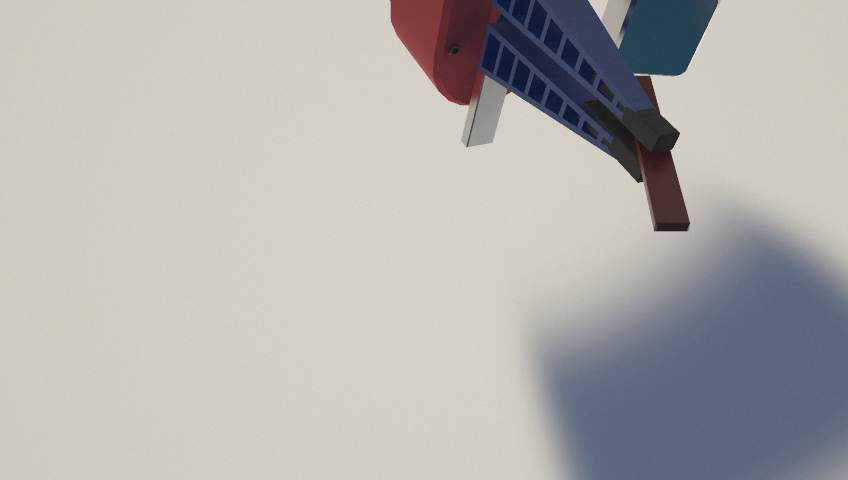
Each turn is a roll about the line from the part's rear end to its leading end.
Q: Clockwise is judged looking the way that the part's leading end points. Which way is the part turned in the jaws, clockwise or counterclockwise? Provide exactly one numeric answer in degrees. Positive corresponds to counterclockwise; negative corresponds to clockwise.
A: -13
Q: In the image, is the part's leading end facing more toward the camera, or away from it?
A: toward
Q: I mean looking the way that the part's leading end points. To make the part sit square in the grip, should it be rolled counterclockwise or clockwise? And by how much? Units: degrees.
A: 13° counterclockwise
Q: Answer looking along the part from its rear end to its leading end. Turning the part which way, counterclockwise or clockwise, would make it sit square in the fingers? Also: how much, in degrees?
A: 13° counterclockwise
